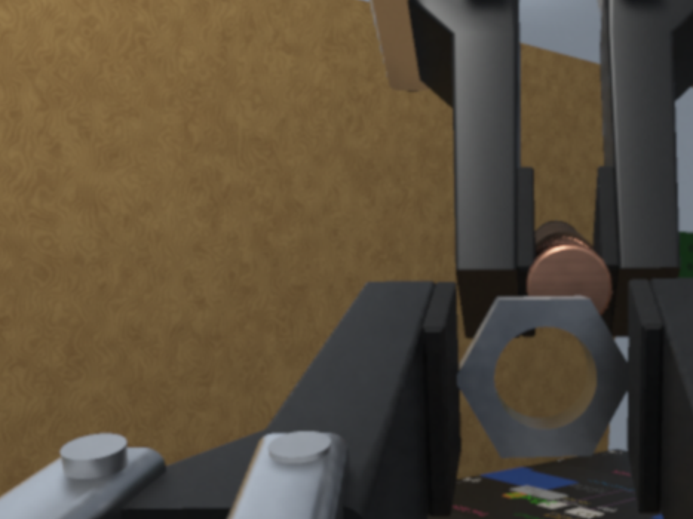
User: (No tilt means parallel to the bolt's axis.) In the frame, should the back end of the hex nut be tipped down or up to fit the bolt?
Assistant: down

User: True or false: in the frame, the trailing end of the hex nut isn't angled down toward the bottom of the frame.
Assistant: True

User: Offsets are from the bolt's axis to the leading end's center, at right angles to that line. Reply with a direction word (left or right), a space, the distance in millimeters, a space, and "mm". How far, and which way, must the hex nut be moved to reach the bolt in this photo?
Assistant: right 4.0 mm

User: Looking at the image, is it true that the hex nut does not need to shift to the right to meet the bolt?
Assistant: No

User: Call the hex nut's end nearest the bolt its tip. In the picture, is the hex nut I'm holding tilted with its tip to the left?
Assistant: Yes

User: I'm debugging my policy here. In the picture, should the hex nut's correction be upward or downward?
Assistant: Upward

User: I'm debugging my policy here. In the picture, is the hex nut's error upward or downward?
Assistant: Downward

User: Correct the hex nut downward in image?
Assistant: No
